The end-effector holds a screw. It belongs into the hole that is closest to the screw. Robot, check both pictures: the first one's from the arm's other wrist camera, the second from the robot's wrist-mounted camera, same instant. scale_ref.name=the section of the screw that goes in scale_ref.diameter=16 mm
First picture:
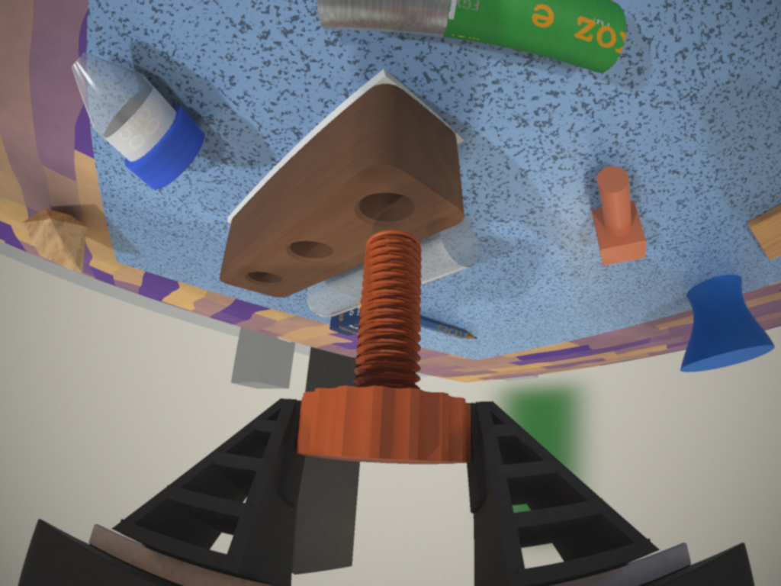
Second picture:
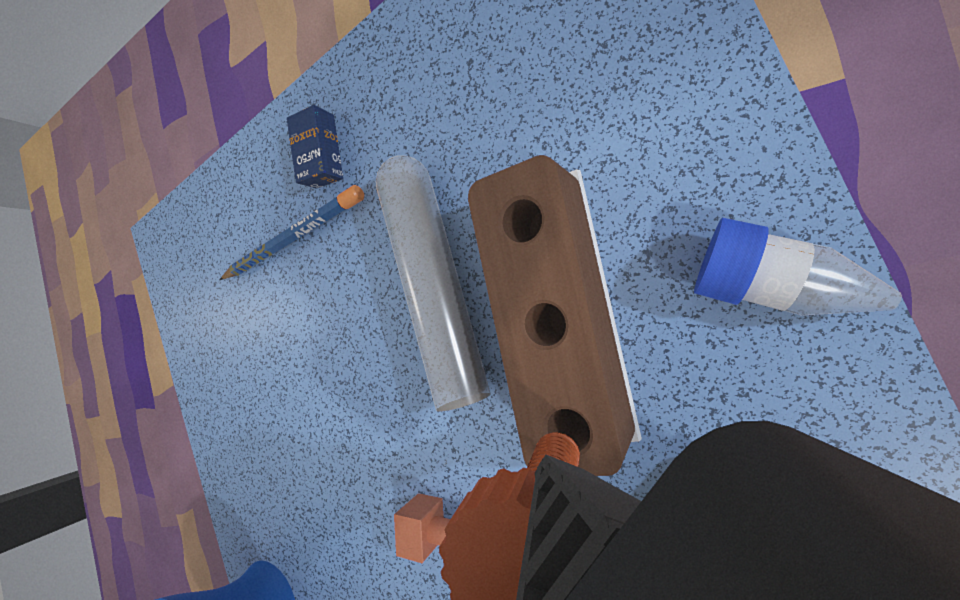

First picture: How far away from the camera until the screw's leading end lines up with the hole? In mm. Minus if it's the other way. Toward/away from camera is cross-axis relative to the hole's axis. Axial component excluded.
2.0

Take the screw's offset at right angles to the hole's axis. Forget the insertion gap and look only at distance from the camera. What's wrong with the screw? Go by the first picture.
Too close to the camera.

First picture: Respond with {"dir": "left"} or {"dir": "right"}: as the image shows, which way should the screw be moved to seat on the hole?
{"dir": "left"}

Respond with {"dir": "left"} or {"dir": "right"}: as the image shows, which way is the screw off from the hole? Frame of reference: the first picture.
{"dir": "right"}

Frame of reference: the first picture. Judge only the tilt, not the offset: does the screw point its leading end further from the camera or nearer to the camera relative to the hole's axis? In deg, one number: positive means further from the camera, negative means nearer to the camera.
10

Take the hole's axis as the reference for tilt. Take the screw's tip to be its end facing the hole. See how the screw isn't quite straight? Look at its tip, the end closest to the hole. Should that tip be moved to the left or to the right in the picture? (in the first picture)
Left
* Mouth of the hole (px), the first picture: (386, 211)
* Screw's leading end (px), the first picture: (393, 245)
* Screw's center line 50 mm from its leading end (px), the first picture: (384, 428)
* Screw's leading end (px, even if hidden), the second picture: (557, 452)
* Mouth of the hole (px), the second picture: (567, 431)
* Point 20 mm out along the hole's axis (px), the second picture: (550, 452)
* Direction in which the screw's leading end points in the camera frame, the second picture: [0.33, -0.13, 0.94]
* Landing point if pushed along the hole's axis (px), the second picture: (568, 439)
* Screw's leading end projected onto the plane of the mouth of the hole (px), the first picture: (394, 207)

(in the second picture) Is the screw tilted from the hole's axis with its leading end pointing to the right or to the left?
Left
